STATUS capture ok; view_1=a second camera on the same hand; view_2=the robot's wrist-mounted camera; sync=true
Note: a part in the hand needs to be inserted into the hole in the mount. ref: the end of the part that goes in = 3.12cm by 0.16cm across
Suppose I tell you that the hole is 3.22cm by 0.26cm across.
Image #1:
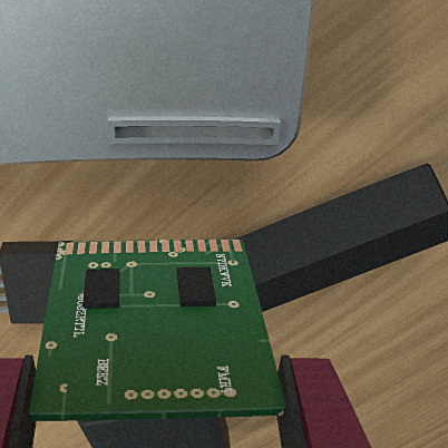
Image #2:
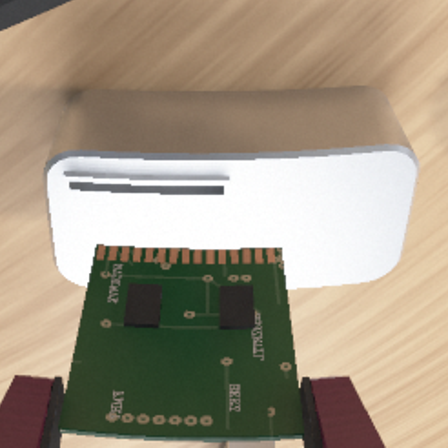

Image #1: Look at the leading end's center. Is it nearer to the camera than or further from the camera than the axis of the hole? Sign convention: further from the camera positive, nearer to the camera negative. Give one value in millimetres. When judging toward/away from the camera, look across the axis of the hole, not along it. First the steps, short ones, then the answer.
Image #1: leading end at (150, 243), hole at (194, 131)
Image #2: leading end at (188, 250), hole at (146, 189)
Let g be the gap along the axis, d the offset away from image #1's camera, and s the offset to the right in image #1
s ≈ -9.8 mm
In image #1 it looks 17.4 mm out along the axis: 0.41 g + 0.91 d + 0.09 s = 17.4
In image #2 it looks 10.4 mm out along the axis: 0.63 g - 0.76 d + 0.15 s = 10.4
Solving: g = 27.9 mm, d = 7.5 mm
Answer: 7.5
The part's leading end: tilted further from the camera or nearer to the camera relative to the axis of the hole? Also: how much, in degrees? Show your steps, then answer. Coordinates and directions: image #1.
If it were straight, the part would be seen about 34° from end-on
It's seen about 32° from end-on
Its rear end leans 34 - 32 = 2° nearer to the camera, so its leading end points further from the camera
Answer: further, 2°
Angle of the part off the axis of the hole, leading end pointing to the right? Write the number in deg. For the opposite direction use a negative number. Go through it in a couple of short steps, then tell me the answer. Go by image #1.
Leading end at (150, 243)
30 mm back along its center line: (155, 365)
If it were straight, that would be at (152, 372)
The difference has a component of 4.3 px to the right
At about 7.6 px/mm, that's 4.3 / 7.6 = 0.6 mm
Its rear end leans asin(0.6 / 30) = 1° that way, so its leading end points to the left
Answer: -1
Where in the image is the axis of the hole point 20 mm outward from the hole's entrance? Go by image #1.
(202, 177)
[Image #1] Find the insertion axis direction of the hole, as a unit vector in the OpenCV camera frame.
[-0.02, -0.70, 0.71]
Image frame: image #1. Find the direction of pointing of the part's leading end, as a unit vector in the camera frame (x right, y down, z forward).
[-0.03, -0.67, 0.74]
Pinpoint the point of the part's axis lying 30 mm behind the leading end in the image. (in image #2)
(182, 390)
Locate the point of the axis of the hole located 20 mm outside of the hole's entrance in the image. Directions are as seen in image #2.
(139, 252)
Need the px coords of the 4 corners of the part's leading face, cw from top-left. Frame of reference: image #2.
(95, 243), (281, 246), (281, 252), (96, 249)
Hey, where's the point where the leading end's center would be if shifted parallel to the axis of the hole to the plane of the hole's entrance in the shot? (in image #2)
(189, 159)
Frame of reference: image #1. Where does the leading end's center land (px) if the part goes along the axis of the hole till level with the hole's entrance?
(149, 168)
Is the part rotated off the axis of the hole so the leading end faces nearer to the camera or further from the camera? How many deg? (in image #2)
nearer, 2°
